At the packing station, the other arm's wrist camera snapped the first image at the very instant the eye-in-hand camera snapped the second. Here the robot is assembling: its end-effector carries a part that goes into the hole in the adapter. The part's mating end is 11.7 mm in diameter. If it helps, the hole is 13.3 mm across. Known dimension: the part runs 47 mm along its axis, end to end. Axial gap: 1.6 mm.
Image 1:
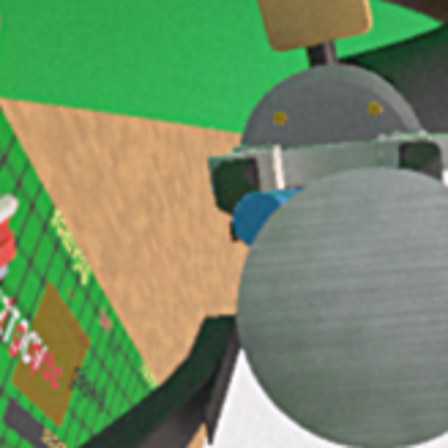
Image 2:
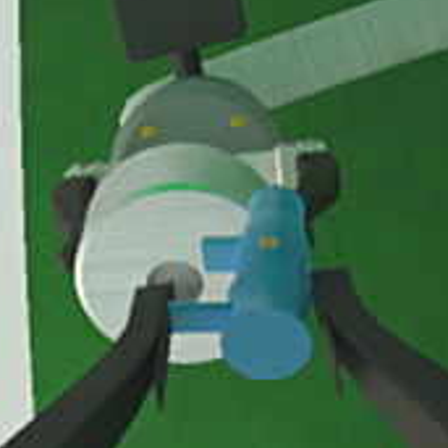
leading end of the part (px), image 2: (276, 207)
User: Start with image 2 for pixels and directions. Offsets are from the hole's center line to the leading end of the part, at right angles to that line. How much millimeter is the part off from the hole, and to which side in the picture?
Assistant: 23.3 mm to the right
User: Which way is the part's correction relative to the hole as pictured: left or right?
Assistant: Left
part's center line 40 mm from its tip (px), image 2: (267, 321)
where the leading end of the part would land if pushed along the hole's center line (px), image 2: (275, 204)
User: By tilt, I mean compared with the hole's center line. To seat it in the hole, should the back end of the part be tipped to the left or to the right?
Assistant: right
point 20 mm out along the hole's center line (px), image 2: (172, 338)
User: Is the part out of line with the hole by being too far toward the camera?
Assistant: Yes
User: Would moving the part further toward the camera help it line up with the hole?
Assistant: No
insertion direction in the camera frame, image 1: [-0.11, 0.09, -0.99]
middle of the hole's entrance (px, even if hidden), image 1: (388, 302)
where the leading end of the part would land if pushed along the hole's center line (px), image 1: (258, 220)
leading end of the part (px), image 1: (259, 220)
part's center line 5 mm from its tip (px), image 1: (265, 220)
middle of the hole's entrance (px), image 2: (174, 285)
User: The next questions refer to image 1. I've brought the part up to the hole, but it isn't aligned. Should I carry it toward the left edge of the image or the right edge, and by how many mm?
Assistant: The right edge, 25.8 mm
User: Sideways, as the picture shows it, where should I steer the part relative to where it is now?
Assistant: Further right
